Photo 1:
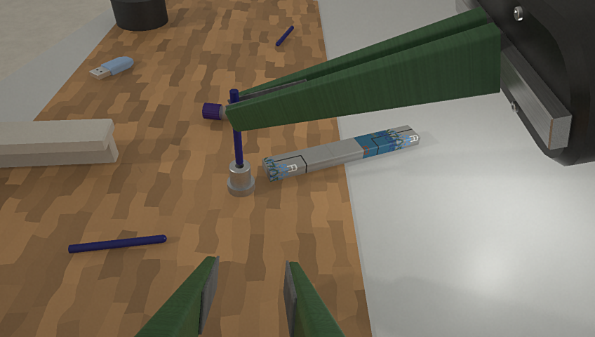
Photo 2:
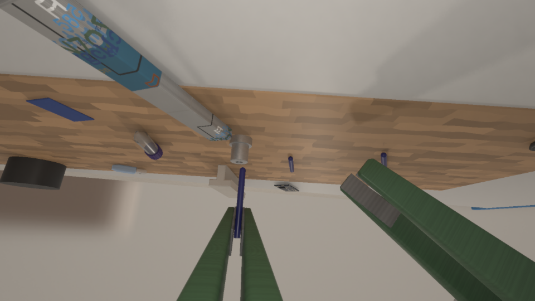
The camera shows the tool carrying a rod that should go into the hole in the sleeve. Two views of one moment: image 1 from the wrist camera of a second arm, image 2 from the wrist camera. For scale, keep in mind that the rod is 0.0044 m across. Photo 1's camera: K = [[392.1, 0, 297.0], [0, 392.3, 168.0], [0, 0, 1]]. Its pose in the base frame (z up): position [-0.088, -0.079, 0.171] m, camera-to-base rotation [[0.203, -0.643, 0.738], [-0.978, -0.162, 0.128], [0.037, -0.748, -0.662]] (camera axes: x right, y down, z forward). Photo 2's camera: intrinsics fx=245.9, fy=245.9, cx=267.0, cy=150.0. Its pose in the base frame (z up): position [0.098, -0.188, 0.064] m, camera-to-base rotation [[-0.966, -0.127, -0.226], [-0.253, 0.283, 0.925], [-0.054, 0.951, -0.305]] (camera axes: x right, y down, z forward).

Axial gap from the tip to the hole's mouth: 4 mm

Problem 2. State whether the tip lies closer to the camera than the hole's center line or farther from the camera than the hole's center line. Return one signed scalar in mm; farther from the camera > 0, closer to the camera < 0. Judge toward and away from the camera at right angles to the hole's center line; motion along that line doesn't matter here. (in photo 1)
-3
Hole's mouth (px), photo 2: [239, 162]
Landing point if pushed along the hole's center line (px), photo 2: [243, 162]
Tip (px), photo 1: [239, 164]
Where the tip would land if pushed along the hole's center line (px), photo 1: [240, 169]
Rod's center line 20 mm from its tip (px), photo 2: [240, 195]
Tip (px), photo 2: [242, 167]
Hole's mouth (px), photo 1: [239, 165]
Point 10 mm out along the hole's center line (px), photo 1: [238, 152]
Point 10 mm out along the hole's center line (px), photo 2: [237, 175]
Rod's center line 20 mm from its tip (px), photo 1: [237, 136]
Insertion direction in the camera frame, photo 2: [0.05, -0.95, 0.31]
